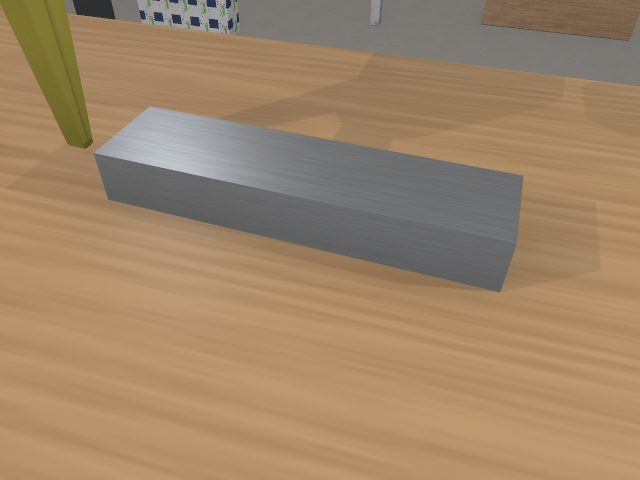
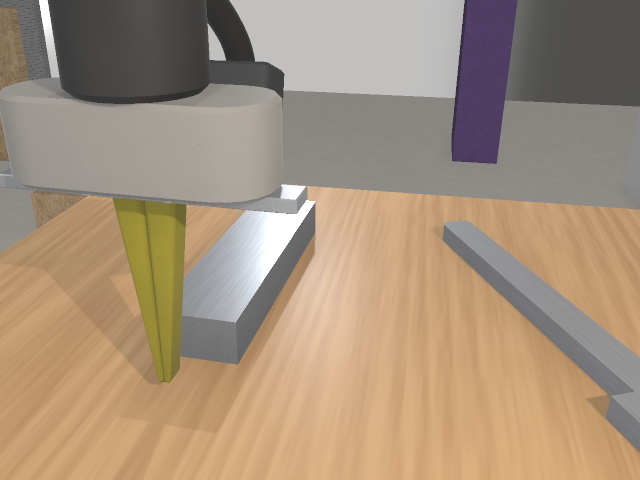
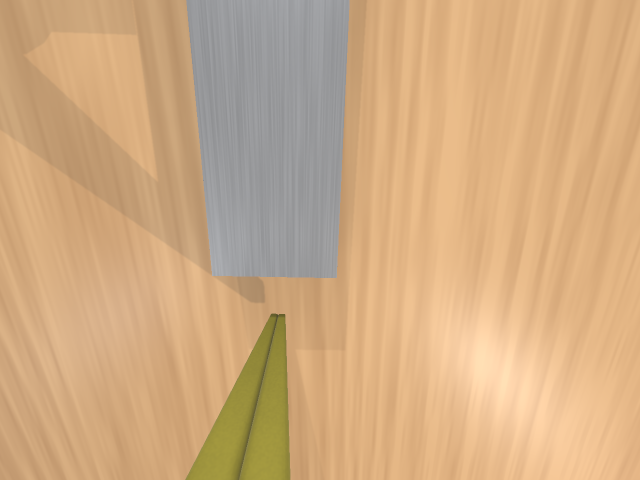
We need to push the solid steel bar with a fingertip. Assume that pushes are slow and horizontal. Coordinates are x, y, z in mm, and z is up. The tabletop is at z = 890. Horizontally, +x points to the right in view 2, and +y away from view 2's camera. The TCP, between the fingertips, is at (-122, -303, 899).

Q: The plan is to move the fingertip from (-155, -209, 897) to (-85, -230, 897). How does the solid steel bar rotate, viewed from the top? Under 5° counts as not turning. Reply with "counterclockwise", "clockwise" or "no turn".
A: counterclockwise
